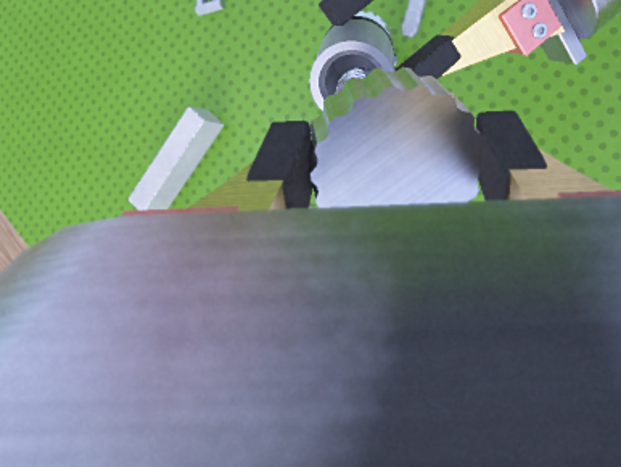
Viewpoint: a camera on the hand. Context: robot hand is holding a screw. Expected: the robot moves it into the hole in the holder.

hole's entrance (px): (352, 83)
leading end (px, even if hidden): (360, 91)
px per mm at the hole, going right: 3.3
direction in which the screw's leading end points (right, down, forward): [-0.18, -0.44, 0.88]
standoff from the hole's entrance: 2 mm
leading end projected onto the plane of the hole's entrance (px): (360, 89)
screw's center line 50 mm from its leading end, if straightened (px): (352, 169)
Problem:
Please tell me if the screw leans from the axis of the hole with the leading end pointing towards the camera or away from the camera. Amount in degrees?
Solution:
away, 3 degrees
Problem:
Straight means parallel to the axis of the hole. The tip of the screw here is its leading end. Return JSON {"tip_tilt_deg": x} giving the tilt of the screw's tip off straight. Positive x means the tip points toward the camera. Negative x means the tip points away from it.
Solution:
{"tip_tilt_deg": -3}
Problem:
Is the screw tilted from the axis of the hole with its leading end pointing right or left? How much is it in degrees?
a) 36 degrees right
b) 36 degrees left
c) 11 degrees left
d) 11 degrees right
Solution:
c
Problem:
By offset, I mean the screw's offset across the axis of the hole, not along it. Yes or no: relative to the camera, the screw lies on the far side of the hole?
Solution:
Yes
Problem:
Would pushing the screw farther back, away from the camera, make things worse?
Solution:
Yes
